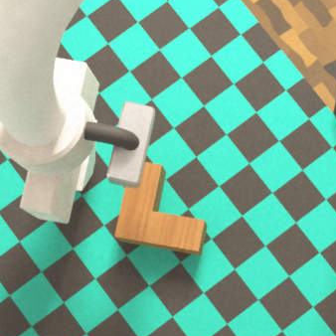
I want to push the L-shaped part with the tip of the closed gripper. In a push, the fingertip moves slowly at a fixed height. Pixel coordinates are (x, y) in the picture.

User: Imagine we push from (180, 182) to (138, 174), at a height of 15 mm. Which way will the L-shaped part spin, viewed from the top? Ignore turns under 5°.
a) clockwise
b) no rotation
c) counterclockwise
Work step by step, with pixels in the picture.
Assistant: In the picture, it goes mostly left.
The center of mass is at (155, 215).
The push's line passes above the center of mass.
Pushing left, above the center of mass, turns it counterclockwise.
Answer: c
